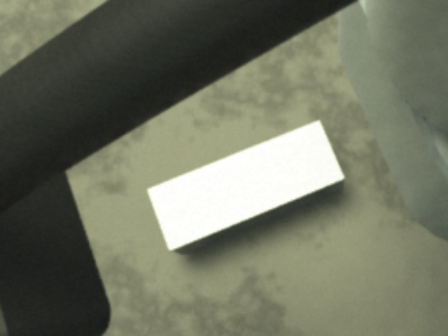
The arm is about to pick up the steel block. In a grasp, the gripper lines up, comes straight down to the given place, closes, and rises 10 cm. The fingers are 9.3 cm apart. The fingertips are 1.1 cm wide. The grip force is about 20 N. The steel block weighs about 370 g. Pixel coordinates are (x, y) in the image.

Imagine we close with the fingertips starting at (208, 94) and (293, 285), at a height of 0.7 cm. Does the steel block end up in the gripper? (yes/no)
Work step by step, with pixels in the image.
Way in: clear.
The fingers overlap it by 1.7 cm from their tips.
Width at the pads: 2.6 cm
Once gripped, the pads press on it head-on.
Weight: about 370 g
Center of mass: (249, 189), 0.0 cm horizontally from the middle of where it's gripped
The pads can hold that.
Answer: yes
